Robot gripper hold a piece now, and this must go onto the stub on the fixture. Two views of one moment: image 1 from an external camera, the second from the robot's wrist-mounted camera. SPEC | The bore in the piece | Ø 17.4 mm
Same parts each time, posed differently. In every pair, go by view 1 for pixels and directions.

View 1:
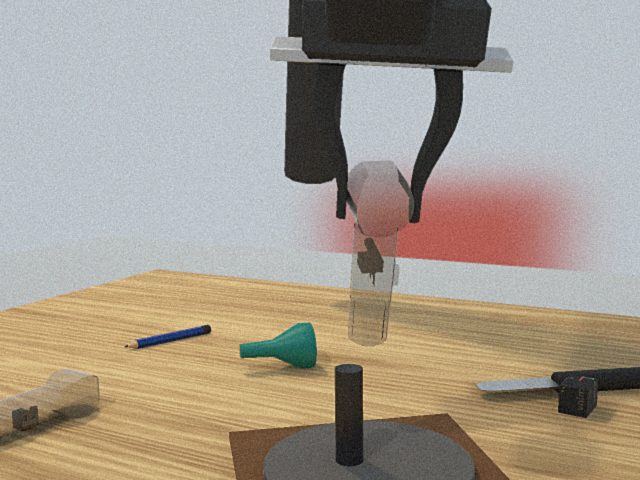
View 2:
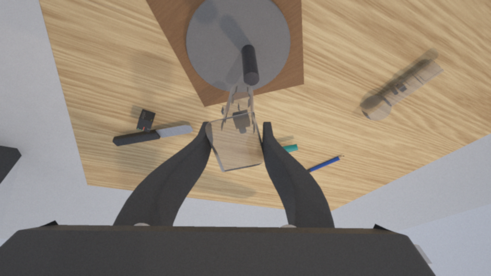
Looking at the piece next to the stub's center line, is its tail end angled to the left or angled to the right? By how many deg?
right, 3.7°
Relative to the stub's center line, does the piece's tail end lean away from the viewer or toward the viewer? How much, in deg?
toward, 19.8°
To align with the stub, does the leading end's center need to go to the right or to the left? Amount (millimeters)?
left, 11 mm
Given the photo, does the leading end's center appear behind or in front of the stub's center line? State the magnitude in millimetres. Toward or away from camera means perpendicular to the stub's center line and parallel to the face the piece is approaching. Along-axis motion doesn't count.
behind, 3 mm
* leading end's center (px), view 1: (367, 335)
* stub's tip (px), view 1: (348, 368)
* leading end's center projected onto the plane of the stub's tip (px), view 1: (367, 366)
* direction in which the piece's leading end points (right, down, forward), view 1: [-0.04, 0.88, 0.48]

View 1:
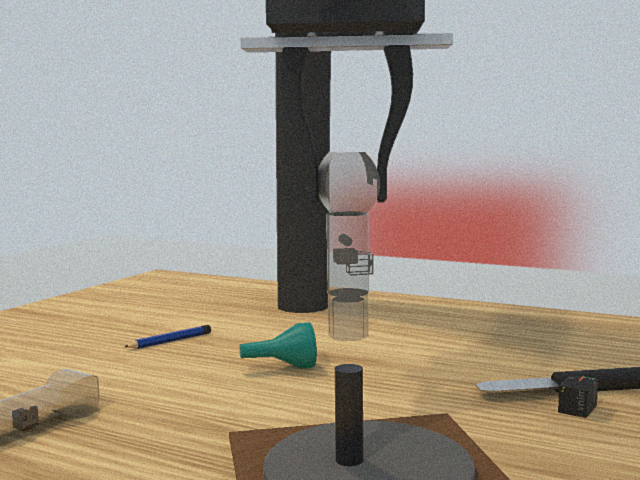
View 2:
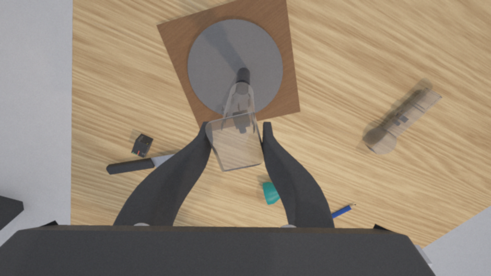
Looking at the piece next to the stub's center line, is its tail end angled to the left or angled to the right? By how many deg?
0.0°
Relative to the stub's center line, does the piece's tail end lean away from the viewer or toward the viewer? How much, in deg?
0.0°
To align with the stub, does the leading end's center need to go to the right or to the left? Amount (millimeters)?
0 mm
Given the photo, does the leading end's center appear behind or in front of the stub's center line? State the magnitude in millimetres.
0 mm
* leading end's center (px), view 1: (348, 335)
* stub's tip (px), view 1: (348, 368)
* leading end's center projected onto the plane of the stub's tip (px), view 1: (348, 368)
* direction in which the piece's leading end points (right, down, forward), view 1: [0.01, 0.99, 0.15]

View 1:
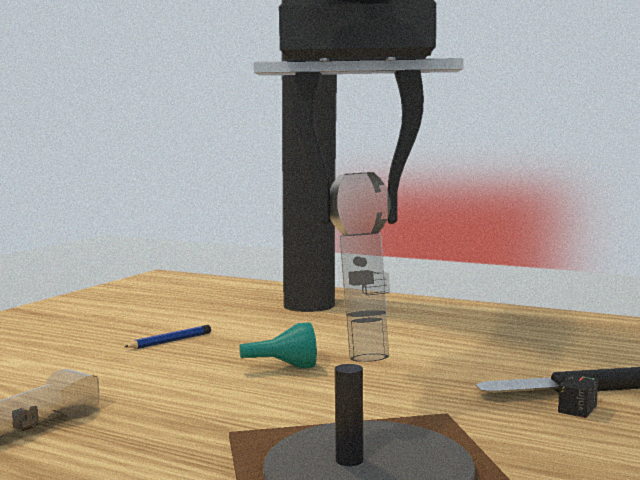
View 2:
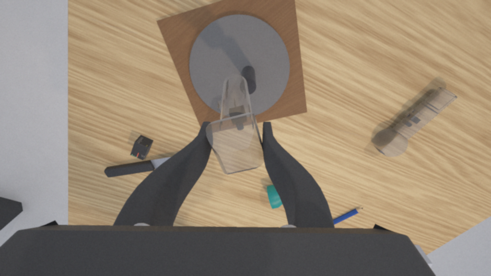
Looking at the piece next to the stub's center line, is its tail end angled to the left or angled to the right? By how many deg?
left, 3.9°
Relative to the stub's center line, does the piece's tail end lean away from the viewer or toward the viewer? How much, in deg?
away, 6.1°
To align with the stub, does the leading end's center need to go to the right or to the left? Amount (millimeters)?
left, 12 mm
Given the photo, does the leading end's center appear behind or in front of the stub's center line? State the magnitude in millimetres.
in front, 3 mm
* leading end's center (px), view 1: (369, 357)
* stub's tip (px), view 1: (348, 368)
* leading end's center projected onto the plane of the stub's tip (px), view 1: (369, 370)
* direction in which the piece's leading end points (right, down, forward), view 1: [0.08, 1.00, 0.04]
